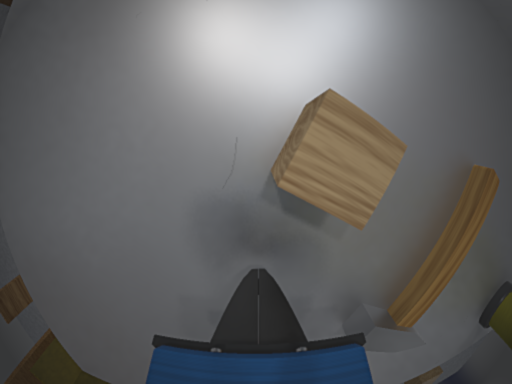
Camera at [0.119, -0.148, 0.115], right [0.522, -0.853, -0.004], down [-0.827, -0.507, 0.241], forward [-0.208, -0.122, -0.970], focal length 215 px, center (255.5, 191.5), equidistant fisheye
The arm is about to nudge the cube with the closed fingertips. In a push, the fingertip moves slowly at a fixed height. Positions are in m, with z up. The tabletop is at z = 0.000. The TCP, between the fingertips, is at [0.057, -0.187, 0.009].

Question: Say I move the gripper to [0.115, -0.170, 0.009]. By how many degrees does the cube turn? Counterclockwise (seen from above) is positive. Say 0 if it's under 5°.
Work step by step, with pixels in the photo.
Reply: The push goes from [258, 270] to [290, 170].
In the photo, it goes mostly up.
The center of mass is at [332, 158]. Projected to the push's height, it's at [325, 156].
The push's line passes left of the center of mass.
Pushing up, left of the center of mass, turns it clockwise.
Answer: -6
